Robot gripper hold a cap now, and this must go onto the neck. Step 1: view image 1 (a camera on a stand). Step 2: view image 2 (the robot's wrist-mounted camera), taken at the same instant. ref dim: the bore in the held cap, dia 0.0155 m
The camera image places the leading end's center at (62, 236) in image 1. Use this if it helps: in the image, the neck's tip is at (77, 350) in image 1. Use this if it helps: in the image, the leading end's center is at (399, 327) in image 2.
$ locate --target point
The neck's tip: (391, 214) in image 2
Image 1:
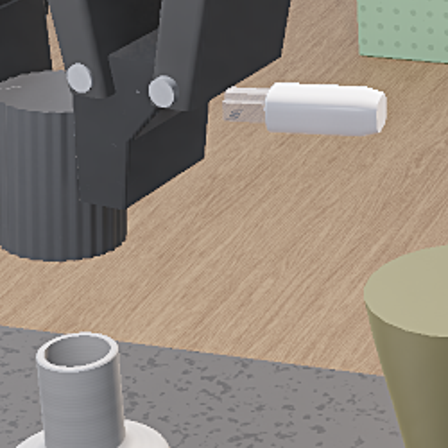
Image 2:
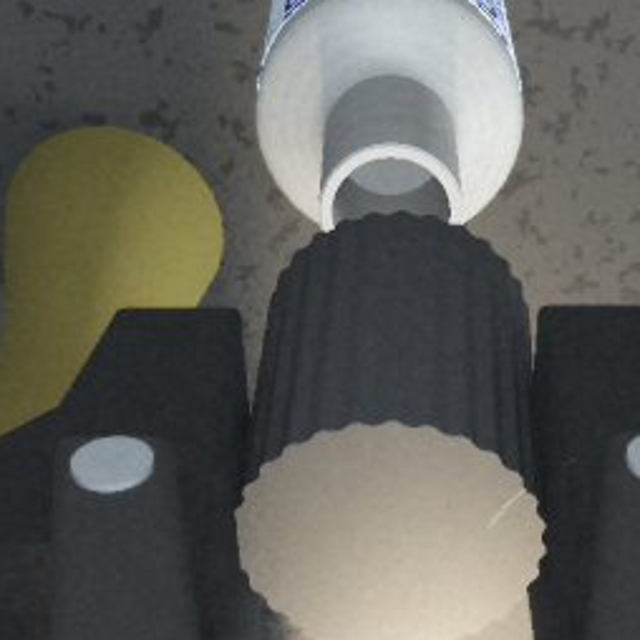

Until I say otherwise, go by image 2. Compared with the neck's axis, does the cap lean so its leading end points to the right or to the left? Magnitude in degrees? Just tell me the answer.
2° right
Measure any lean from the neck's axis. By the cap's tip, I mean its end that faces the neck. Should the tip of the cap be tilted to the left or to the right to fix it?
The tip should be tilted to the left.
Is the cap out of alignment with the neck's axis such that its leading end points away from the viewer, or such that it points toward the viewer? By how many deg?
4° toward
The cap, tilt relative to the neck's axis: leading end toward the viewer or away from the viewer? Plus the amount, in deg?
4° toward
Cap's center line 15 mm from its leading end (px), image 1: (61, 151)
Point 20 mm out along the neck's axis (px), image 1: (67, 243)
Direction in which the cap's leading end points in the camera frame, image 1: [-0.06, 0.96, 0.29]
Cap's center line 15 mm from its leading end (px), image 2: (393, 445)
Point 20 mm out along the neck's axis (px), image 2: (392, 323)
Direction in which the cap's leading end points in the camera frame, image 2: [0.01, -0.69, 0.72]
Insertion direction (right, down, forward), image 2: [-0.03, -0.64, 0.77]
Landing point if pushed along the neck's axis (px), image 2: (396, 208)
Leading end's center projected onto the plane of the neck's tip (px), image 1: (72, 351)
